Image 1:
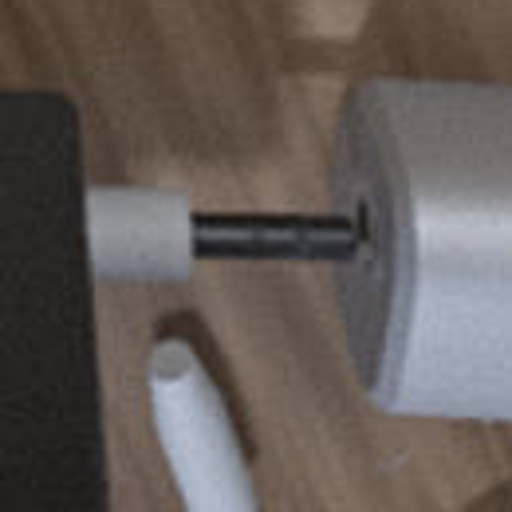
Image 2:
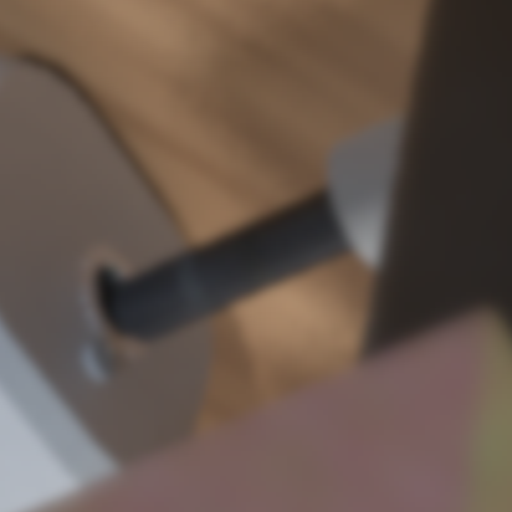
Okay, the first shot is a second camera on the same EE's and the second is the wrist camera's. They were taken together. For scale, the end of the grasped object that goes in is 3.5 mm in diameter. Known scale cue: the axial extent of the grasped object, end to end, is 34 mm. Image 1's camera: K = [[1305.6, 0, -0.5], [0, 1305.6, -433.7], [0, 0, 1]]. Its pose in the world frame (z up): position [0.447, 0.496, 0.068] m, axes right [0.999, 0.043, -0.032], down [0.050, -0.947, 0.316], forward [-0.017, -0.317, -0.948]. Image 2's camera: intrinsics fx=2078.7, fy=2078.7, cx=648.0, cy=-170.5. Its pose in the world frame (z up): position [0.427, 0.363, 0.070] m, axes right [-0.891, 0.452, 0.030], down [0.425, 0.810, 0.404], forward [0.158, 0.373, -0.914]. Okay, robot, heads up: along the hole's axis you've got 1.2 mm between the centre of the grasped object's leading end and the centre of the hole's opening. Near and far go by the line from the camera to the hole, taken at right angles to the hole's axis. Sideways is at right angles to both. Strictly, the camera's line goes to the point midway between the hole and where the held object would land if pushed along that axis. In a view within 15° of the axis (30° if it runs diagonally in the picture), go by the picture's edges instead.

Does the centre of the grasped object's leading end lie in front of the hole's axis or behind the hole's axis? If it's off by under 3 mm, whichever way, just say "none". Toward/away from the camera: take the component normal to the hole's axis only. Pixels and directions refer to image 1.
none
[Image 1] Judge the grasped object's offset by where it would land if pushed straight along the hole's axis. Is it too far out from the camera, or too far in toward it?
Too far in toward the camera, 1 mm.
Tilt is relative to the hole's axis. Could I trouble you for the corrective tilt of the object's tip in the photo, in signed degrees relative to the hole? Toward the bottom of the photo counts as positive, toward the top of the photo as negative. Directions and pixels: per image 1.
+2°
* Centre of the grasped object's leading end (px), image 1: (353, 238)
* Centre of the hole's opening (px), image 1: (362, 218)
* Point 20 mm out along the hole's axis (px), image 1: (125, 204)
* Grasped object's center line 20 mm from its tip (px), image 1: (112, 233)
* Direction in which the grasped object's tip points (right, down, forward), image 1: [1.00, 0.02, 0.01]
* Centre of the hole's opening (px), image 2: (116, 301)
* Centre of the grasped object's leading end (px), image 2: (127, 315)
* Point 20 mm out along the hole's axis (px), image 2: (456, 145)
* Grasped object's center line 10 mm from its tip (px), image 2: (295, 238)
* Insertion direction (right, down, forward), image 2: [-0.89, 0.42, 0.16]
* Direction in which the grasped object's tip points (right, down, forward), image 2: [-0.88, 0.43, 0.19]
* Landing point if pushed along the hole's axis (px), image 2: (107, 324)
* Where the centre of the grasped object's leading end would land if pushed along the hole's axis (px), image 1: (368, 239)
